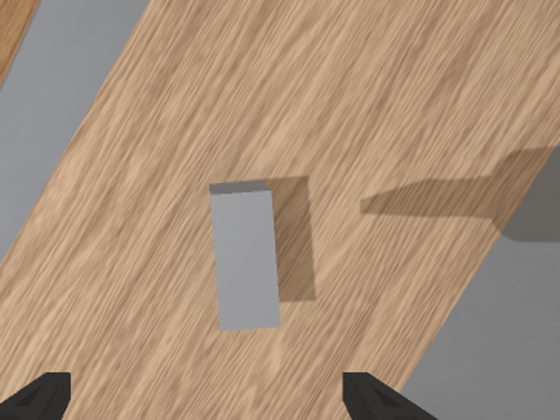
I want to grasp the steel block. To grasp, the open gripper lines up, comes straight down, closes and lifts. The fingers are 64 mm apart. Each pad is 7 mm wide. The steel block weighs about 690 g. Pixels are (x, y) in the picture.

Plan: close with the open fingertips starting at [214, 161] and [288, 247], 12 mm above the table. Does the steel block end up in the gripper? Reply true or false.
false
